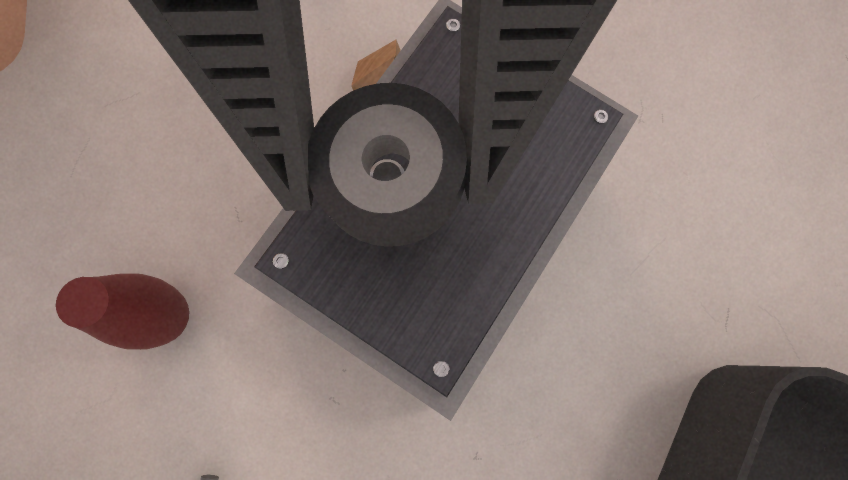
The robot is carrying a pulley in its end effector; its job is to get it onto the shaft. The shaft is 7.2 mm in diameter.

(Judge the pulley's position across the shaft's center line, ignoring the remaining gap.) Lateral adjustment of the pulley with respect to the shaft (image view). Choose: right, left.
Left
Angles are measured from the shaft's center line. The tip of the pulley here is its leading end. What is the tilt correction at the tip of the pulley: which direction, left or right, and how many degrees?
Left, 6°
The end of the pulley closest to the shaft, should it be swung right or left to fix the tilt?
It should be swung left.
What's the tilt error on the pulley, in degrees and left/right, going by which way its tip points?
6° right
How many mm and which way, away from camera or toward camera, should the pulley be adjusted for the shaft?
1 mm away from the camera.
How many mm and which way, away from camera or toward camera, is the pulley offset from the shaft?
1 mm toward the camera.
